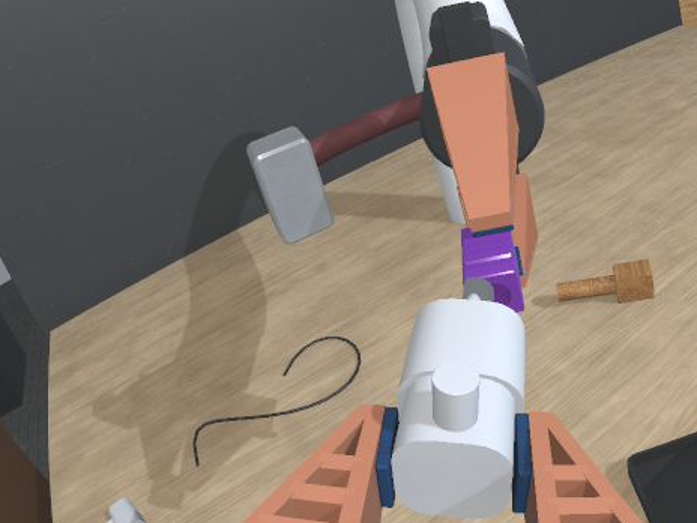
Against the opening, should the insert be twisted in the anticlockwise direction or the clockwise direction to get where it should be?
anticlockwise

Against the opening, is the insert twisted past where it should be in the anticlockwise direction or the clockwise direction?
clockwise

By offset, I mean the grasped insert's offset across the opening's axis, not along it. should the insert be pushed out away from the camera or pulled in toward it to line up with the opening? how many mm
pushed out away from the camera, 16 mm

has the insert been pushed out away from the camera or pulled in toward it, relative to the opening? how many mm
pulled in toward the camera, 16 mm

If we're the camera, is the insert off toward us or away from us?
toward us

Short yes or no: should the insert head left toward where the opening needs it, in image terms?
No

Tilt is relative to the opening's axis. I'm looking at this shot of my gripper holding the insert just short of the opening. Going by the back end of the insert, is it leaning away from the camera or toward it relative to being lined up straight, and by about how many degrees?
Toward the camera, 3°

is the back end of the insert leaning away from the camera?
no

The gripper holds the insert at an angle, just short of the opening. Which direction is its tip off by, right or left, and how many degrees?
Right, 6 degrees
